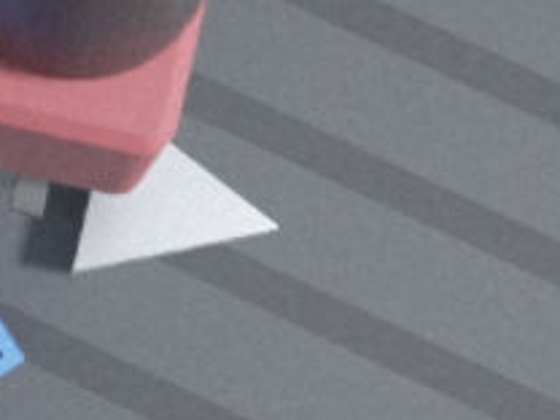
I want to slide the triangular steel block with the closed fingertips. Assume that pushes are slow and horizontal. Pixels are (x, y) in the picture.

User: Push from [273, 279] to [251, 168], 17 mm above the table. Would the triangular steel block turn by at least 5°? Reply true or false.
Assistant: true
